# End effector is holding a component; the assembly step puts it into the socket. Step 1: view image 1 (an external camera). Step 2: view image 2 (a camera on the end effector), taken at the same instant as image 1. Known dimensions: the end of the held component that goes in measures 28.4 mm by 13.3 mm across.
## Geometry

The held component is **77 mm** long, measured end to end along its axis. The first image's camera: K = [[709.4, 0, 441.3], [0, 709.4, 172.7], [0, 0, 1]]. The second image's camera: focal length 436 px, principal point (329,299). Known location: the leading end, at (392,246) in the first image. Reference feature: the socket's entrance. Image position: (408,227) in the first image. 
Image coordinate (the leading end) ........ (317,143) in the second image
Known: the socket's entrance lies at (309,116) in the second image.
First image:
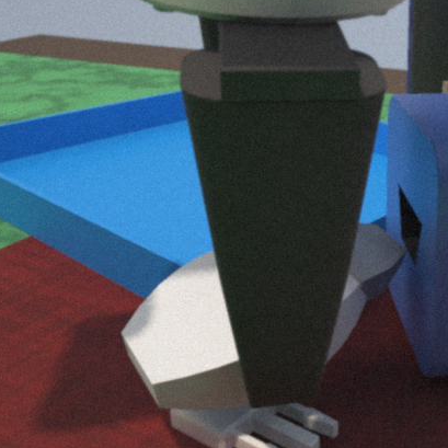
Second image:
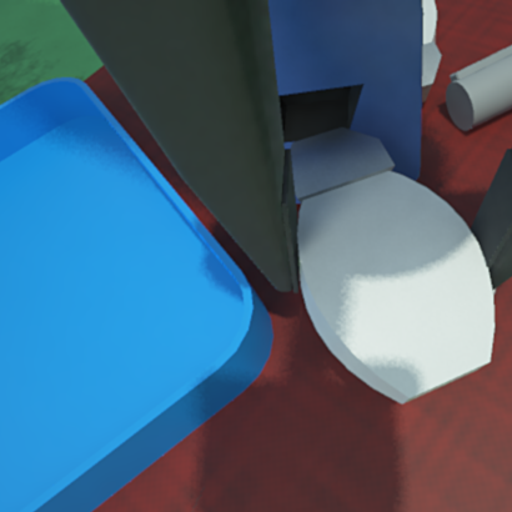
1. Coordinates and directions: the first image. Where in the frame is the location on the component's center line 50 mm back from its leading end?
(240,320)
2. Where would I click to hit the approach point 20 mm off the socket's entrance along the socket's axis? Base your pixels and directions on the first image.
(343,232)
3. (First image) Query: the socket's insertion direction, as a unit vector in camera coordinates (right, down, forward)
[0.97, -0.05, 0.26]
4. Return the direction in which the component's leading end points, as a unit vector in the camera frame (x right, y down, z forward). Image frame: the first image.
[0.77, -0.34, 0.54]
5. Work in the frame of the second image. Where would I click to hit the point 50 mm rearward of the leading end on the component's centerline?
(394,287)
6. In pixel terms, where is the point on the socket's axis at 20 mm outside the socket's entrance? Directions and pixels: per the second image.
(306,168)
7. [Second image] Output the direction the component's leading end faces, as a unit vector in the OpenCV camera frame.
[-0.40, -0.85, 0.33]
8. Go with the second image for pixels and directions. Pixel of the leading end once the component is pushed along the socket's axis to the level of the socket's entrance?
(317,130)
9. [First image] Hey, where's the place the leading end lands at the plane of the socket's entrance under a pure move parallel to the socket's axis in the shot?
(409,245)
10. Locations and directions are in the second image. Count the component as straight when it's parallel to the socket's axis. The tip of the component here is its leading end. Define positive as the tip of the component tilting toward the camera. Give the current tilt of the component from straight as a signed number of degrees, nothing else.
4
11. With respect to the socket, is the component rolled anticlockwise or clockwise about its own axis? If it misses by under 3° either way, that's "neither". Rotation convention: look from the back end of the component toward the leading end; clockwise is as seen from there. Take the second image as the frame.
Clockwise
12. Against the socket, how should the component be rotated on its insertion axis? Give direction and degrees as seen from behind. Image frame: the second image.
Anticlockwise 11°
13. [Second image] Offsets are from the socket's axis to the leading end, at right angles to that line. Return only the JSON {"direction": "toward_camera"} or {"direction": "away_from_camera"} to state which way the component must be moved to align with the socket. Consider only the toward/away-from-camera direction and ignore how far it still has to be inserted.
{"direction": "toward_camera"}
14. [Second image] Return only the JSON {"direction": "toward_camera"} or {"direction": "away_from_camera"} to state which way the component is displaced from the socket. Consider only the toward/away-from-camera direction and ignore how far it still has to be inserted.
{"direction": "away_from_camera"}
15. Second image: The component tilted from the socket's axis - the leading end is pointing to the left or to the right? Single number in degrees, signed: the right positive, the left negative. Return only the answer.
-25
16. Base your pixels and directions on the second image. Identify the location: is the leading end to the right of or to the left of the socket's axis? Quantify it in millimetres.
Right, 2.6 mm
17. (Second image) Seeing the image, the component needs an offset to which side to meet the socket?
The left
